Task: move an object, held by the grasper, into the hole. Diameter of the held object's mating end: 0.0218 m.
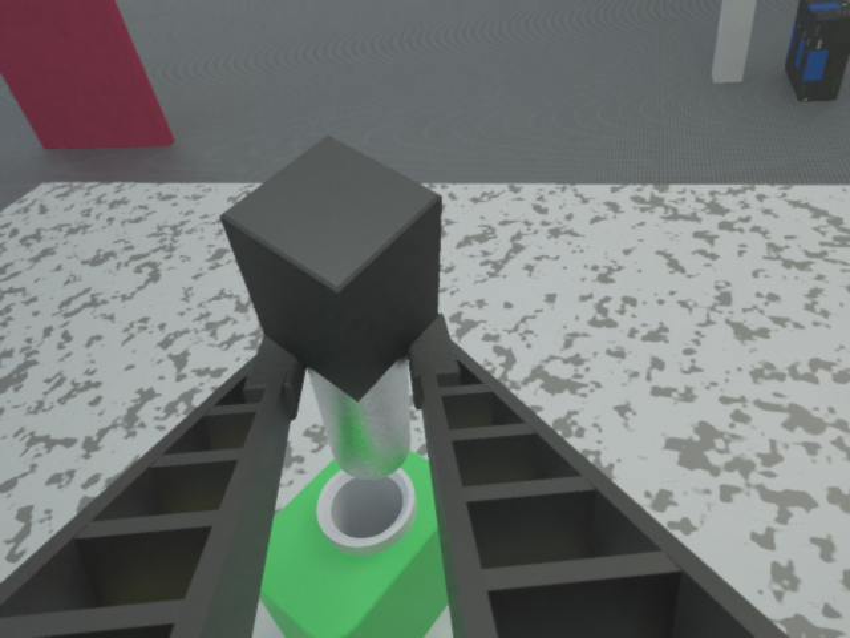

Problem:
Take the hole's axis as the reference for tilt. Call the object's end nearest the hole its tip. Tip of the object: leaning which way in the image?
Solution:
Left
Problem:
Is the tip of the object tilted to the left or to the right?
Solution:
The tip is tilted to the left.
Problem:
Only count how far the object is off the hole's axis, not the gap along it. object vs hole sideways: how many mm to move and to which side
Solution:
6.7 mm, left
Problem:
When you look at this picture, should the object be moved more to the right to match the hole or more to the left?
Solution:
left
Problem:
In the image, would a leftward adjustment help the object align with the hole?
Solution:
Yes
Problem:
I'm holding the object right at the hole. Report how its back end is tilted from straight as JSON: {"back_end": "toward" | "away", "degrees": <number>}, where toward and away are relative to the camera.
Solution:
{"back_end": "toward", "degrees": 17}
